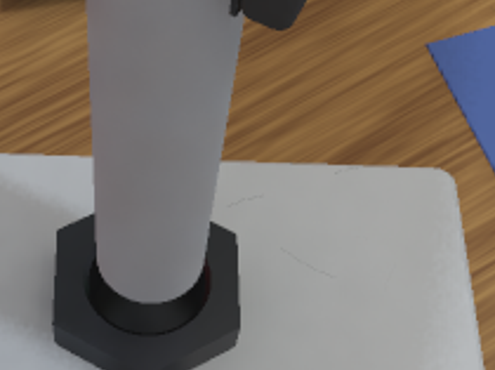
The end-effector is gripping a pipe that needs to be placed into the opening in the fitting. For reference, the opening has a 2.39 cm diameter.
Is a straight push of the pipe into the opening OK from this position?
Yes. It's lined up and straight, so guide it straight in.
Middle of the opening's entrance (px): [147, 277]
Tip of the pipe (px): [150, 255]
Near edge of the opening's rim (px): [144, 330]
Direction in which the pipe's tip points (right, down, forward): [-0.09, 0.42, 0.90]
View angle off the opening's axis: 28°
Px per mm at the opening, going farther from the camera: 4.4
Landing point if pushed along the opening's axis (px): [149, 274]
